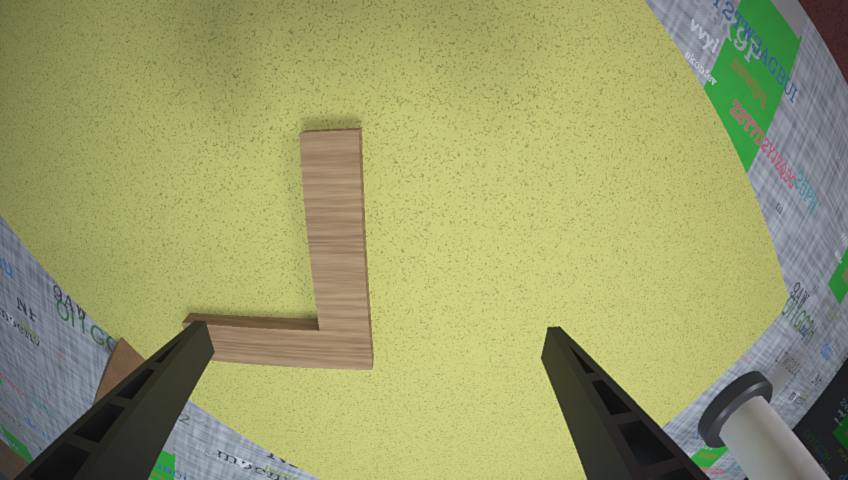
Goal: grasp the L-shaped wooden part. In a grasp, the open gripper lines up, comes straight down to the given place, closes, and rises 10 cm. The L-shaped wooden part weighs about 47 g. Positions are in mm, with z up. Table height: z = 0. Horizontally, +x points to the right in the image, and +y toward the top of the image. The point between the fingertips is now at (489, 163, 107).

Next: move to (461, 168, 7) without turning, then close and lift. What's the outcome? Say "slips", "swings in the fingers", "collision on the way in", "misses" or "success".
success

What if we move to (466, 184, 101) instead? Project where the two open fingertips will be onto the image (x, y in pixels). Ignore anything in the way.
(143, 263) and (465, 269)

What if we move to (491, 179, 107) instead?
(203, 289) and (560, 293)

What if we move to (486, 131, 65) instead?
(265, 343) and (495, 347)

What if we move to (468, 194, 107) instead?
(126, 238) and (475, 241)

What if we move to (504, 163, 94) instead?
(270, 315) and (577, 315)

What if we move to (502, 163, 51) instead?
(298, 257) and (533, 258)

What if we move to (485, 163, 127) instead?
(168, 381) and (552, 395)

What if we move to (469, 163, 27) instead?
(247, 236) and (448, 237)
